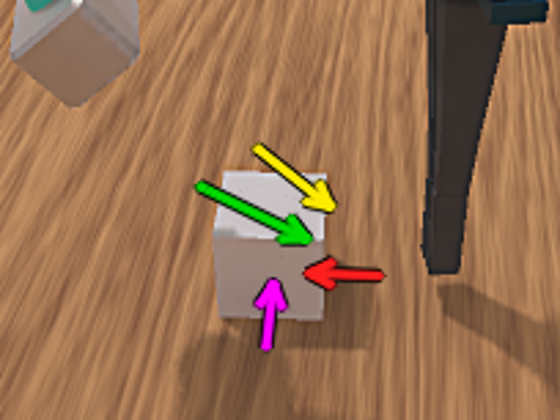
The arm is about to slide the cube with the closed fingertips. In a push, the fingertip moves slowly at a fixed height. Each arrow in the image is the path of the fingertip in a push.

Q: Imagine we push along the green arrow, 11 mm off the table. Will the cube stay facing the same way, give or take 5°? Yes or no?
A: No
